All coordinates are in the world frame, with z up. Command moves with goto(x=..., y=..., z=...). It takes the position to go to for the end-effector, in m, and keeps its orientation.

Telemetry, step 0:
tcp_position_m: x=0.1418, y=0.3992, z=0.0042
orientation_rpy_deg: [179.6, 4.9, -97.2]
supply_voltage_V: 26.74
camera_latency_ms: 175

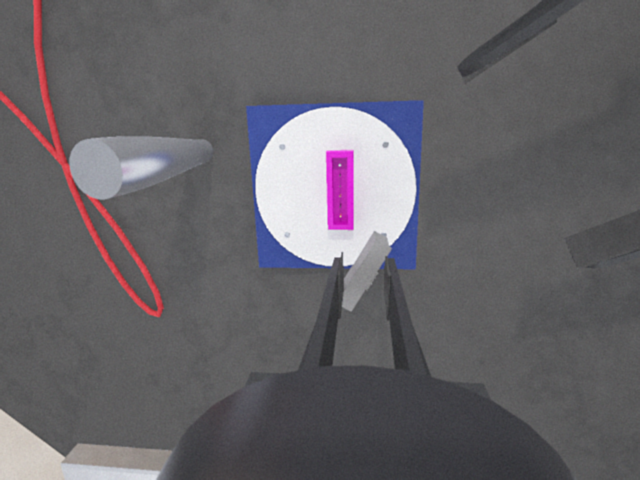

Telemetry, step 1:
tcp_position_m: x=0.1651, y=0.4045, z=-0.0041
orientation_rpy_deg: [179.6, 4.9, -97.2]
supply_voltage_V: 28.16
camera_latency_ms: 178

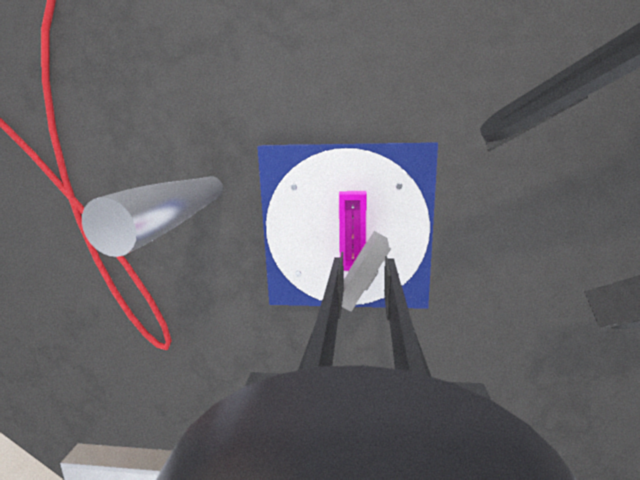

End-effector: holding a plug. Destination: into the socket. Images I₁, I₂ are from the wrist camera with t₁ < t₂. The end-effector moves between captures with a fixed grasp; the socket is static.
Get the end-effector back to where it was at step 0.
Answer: goto(x=0.1418, y=0.3992, z=0.0042)
